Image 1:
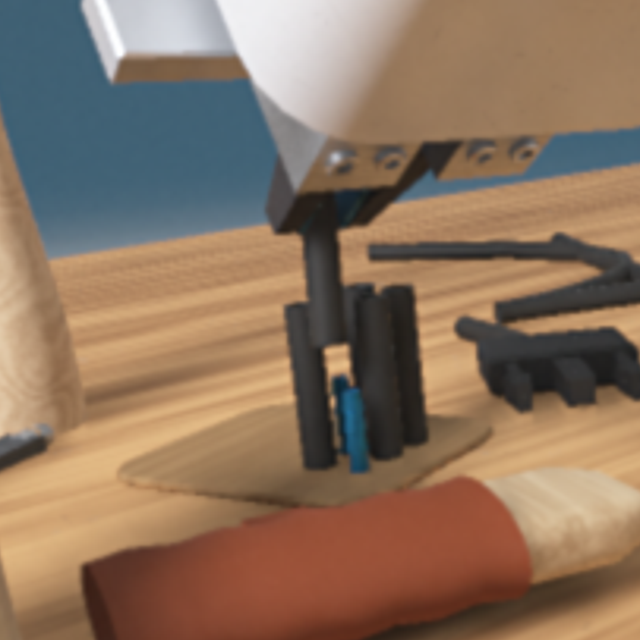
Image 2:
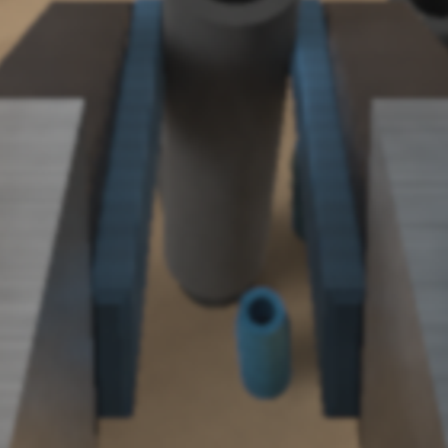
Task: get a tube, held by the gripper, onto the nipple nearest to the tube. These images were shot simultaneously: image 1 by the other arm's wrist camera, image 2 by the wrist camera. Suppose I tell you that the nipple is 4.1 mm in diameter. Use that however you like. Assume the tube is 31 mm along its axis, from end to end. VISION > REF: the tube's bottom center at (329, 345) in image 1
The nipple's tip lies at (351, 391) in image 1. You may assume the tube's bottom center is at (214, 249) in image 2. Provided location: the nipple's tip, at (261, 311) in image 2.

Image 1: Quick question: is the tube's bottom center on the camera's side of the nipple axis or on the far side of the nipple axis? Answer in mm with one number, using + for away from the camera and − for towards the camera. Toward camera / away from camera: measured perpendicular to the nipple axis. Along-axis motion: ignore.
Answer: 0
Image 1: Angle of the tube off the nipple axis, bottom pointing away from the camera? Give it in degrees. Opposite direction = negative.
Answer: -6.2
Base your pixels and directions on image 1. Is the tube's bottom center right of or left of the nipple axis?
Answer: Left
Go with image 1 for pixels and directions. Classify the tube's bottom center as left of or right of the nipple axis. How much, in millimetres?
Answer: Left, 3 mm
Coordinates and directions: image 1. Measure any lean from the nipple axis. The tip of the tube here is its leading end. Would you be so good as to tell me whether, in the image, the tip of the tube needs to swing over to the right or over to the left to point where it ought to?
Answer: It needs to swing 2.0° over to the right.
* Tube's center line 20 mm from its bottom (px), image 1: (320, 234)
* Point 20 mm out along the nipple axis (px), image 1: (339, 283)
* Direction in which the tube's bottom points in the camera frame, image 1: [0.04, 0.97, 0.22]
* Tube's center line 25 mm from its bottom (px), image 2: (229, 38)
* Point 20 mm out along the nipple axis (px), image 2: (253, 201)
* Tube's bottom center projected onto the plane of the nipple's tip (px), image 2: (221, 294)
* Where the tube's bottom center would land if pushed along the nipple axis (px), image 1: (334, 393)
